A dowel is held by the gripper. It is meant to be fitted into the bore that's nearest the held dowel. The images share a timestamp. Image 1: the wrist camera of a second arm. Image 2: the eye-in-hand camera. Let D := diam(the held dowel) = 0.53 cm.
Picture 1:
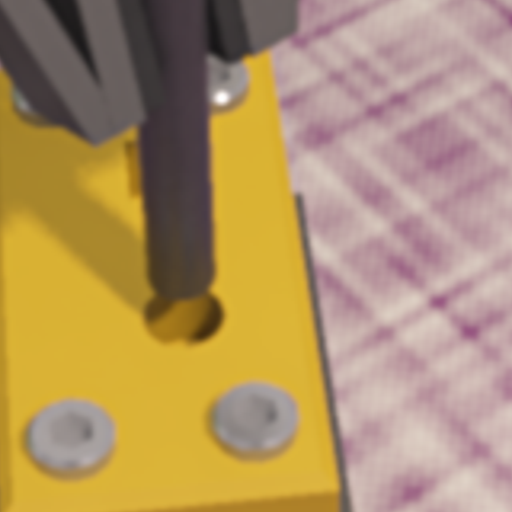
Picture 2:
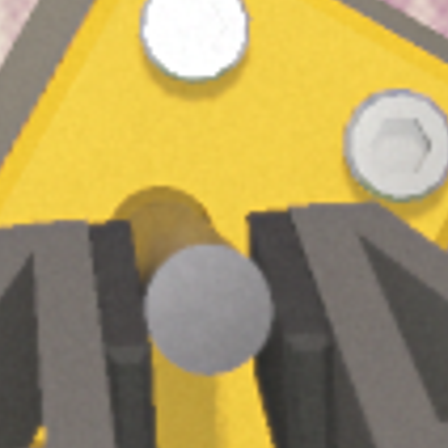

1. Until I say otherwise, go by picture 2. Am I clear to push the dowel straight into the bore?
Yes. It's lined up and straight, so push it straight in.
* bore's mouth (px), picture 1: [183, 315]
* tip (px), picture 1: [181, 274]
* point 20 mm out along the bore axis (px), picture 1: [174, 131]
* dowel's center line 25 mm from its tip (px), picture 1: [168, 30]
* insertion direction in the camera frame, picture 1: [-0.06, 0.71, 0.71]
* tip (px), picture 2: [165, 249]
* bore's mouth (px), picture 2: [160, 243]
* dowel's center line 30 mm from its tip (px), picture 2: [205, 305]
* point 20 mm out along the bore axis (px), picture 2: [180, 274]
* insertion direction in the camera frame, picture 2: [-0.01, 0.18, 0.98]
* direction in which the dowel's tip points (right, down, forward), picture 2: [-0.02, 0.18, 0.98]
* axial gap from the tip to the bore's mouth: 4.8 mm
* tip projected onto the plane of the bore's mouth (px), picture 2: [160, 243]
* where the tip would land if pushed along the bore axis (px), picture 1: [183, 315]
